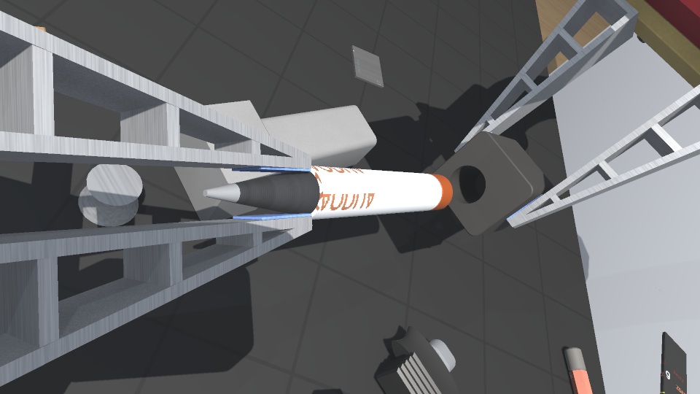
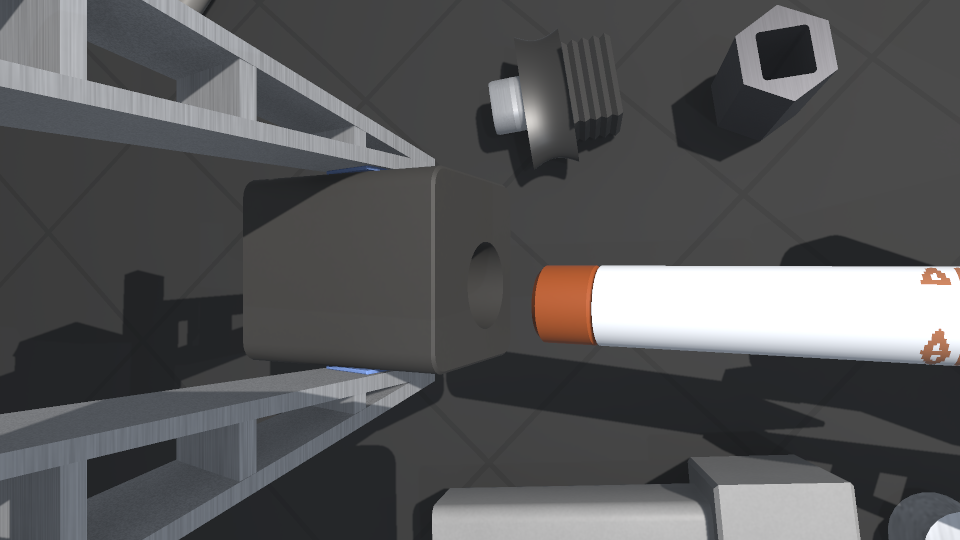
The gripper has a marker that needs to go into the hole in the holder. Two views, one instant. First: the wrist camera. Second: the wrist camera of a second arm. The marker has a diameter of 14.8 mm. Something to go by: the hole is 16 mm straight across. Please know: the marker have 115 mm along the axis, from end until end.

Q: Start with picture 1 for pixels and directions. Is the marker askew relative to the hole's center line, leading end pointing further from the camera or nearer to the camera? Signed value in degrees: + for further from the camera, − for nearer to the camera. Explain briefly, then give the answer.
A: If it were straight, the marker would be seen about 25° from end-on
It's seen about 25° from end-on
Its back end leans 25 - 25 = 0°
Final answer: 0
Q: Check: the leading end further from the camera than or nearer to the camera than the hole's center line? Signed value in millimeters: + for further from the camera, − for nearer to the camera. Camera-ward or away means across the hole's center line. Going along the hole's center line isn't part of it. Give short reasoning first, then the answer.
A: Picture 1: leading end at [437, 192], hole at [466, 184]
Picture 2: leading end at [542, 303], hole at [486, 285]
Let g be the gap along the axis, d the offset away from picture 1's camera, and s the offset downward in picture 1
s ≈ 3.2 mm
In picture 1 it looks 12.0 mm out along the axis: 0.36 g + 0.93 d - 0.02 s = 12.0
In picture 2 it looks 10.9 mm out along the axis: 0.91 g + 0.33 d + 0.24 s = 10.9
Solving: g = 7.5 mm, d = 10.1 mm
Final answer: +10.1
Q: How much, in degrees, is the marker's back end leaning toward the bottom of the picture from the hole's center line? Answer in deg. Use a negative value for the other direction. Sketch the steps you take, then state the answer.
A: Leading end at [437, 192]
50 mm back along its center line: [371, 192]
If it were straight, that would be at [371, 193]
The difference has a component of 0.8 px toward the top of the picture
At about 3.05 px/mm, that's 0.8 / 3.05 = 0.3 mm
Its back end leans asin(0.3 / 50) = 0° that way
Final answer: 0
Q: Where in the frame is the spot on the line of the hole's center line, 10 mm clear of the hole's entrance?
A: [457, 184]
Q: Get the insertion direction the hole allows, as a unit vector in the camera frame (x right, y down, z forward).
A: [0.58, -0.02, 0.81]
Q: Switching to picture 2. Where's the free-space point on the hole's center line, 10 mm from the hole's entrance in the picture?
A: [538, 285]
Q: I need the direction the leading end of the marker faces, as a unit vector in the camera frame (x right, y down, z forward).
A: [-0.91, -0.01, 0.42]
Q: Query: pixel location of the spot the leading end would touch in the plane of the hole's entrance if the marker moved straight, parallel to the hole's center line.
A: [506, 302]
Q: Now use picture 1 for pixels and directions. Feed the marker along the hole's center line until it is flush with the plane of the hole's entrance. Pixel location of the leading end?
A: [444, 192]
